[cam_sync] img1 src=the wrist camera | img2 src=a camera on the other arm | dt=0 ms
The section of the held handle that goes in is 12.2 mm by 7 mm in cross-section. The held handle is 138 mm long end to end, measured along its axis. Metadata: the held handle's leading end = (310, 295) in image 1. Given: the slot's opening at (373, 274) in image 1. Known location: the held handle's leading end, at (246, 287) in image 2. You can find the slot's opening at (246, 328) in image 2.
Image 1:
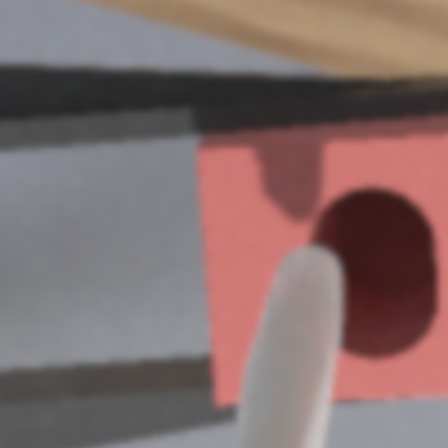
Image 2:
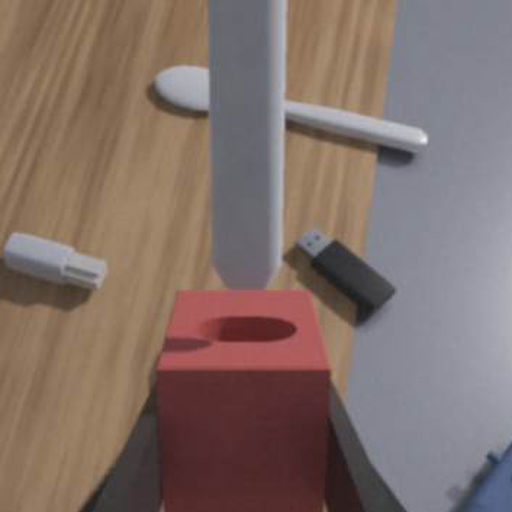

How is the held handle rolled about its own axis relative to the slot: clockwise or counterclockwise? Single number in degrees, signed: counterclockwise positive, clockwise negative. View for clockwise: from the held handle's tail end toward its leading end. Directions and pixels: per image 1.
-4
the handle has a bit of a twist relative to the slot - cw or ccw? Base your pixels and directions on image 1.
cw
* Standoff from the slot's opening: 10 mm
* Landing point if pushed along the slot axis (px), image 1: (319, 277)
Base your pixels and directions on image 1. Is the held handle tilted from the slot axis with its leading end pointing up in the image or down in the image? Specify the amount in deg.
0°
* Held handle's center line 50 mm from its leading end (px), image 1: (282, 414)
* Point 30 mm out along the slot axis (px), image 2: (246, 165)
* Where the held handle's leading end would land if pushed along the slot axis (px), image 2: (246, 340)
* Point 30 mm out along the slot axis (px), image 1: (350, 335)
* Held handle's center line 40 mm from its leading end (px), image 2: (246, 37)
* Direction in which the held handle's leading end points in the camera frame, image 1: [0.10, -0.29, 0.95]
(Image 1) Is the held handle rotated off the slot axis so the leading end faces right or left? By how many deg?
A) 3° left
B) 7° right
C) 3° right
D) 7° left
A
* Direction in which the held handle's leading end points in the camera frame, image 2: [0.00, 0.93, 0.37]
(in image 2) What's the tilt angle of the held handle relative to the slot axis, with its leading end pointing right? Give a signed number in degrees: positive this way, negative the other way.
0
